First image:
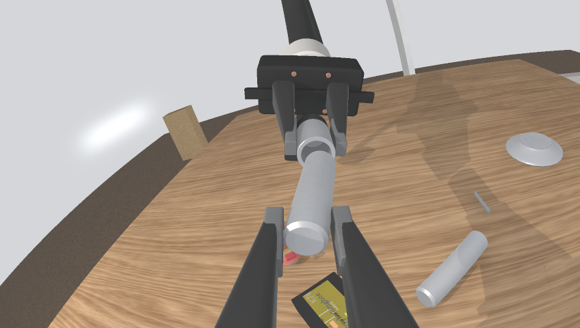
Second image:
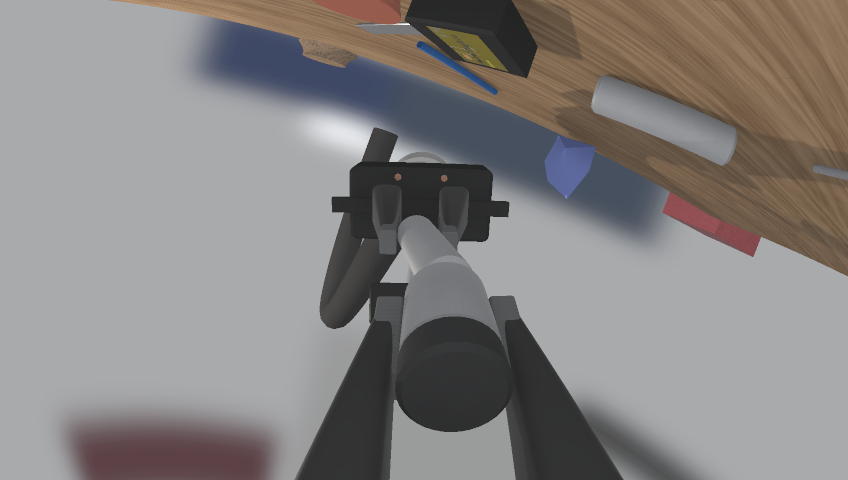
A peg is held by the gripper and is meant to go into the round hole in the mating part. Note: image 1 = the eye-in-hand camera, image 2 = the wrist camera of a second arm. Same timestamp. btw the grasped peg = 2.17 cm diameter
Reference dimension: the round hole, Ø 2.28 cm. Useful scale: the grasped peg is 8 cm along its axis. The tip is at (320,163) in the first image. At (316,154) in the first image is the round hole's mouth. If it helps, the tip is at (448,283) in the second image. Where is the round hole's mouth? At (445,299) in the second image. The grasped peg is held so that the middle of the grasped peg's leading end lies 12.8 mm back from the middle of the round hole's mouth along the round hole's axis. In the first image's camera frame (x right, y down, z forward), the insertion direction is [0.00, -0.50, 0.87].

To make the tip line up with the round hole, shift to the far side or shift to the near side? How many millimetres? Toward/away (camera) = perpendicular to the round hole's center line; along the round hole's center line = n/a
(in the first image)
near side, 0.7 mm
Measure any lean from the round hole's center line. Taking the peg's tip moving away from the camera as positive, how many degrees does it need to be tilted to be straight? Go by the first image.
-5°
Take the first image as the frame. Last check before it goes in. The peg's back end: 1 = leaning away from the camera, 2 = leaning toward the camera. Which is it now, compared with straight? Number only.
2
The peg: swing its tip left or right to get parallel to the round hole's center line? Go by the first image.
left
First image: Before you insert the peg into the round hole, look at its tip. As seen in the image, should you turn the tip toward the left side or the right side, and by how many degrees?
The left side, 10 degrees
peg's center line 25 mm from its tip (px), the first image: (317,181)
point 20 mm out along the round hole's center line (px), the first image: (318,168)
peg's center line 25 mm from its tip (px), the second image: (435,263)
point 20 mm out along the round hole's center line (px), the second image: (443,277)
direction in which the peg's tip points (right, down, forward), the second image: [0.18, 0.26, -0.95]
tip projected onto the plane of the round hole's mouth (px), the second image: (450,298)
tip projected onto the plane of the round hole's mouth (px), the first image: (318,155)
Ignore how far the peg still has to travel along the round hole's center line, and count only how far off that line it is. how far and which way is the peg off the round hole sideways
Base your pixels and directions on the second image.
1.9 mm right
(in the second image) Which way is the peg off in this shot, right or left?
It's off to the right.
